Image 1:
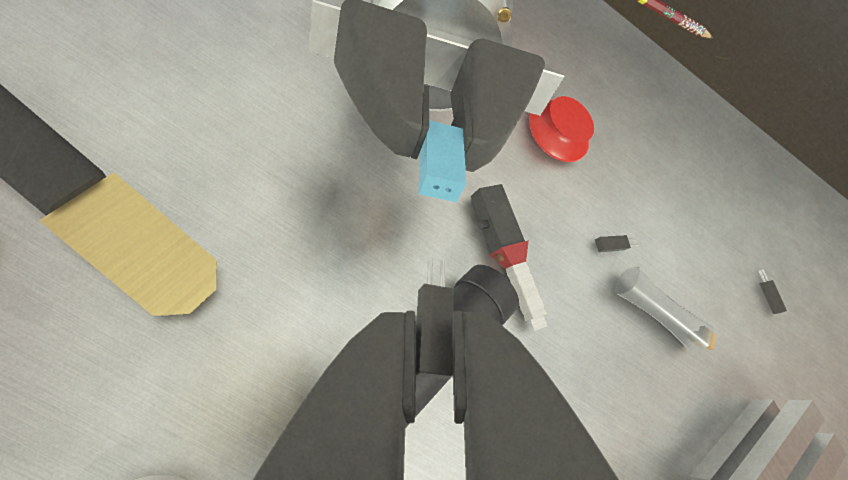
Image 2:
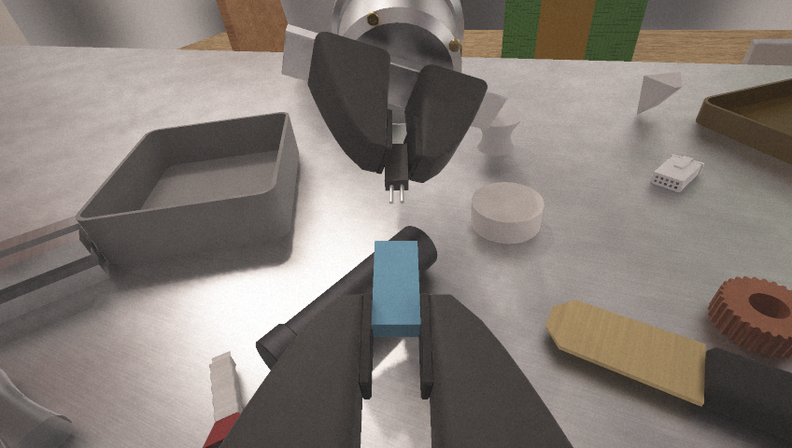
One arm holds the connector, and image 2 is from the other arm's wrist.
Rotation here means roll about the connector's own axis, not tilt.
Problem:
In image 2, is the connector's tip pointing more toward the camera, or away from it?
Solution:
toward
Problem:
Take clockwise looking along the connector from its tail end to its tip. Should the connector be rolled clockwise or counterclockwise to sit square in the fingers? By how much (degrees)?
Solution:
counterclockwise, 20 degrees
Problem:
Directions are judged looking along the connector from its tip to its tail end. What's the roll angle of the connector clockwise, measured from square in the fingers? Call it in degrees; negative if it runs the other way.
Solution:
-20
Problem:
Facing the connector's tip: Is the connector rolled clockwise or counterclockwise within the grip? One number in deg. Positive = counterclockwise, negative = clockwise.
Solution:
20
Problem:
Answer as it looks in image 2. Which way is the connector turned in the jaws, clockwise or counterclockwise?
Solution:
counterclockwise
